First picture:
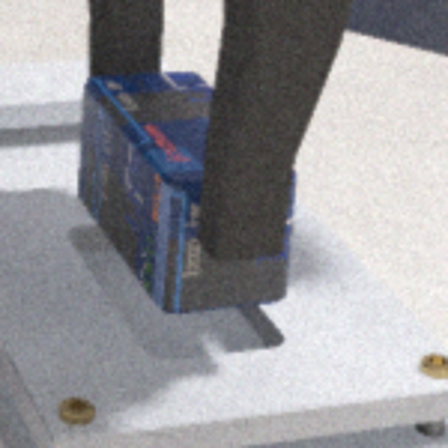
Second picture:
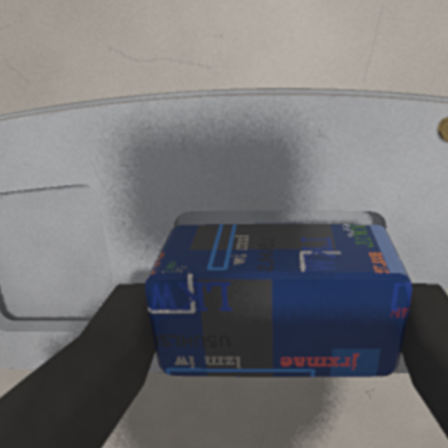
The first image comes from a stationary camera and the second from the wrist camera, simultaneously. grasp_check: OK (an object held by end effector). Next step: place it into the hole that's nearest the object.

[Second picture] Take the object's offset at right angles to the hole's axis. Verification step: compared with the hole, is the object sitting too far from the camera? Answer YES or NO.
NO
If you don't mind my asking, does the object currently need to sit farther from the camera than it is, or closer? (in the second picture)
farther
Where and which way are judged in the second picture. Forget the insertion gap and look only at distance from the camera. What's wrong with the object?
Too close to the camera.
